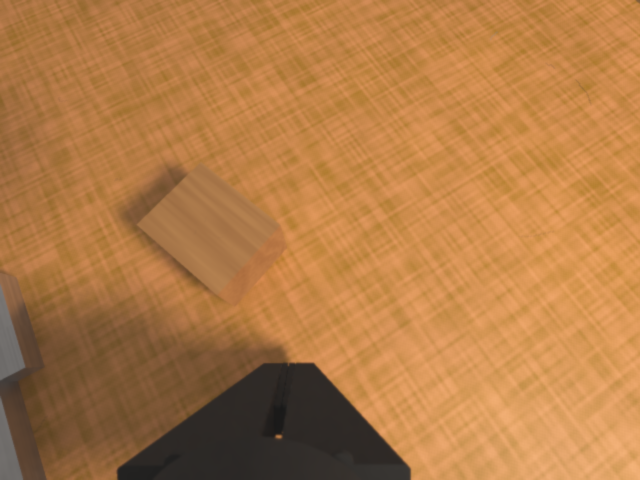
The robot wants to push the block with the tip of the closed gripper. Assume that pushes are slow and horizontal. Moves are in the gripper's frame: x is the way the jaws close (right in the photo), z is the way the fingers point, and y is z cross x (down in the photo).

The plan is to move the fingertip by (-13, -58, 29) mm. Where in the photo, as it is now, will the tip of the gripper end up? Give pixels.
(263, 223)

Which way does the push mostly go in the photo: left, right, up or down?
up

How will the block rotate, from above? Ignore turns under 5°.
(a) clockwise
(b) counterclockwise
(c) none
b

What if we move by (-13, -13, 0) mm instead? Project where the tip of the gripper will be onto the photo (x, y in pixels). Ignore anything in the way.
(255, 343)
